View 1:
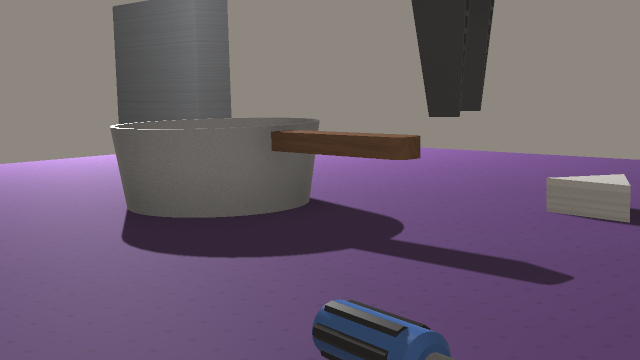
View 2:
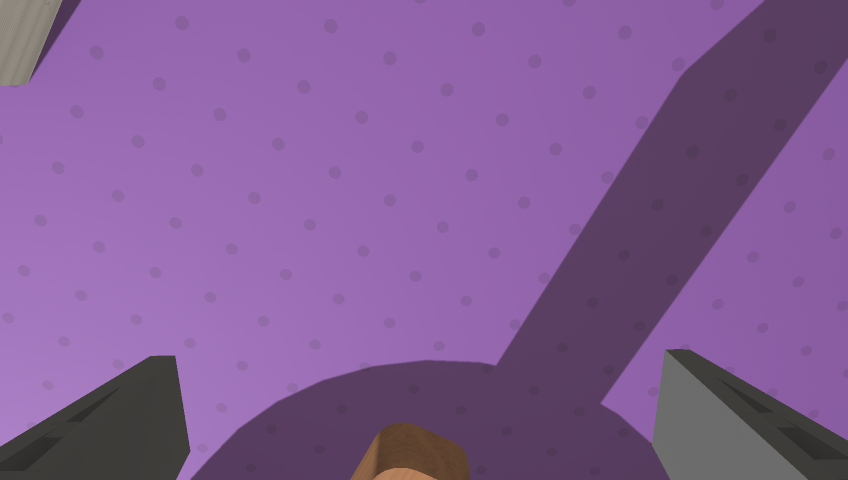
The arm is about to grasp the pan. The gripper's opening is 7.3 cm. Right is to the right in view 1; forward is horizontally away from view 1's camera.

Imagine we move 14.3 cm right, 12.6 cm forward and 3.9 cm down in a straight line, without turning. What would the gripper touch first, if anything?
Nothing
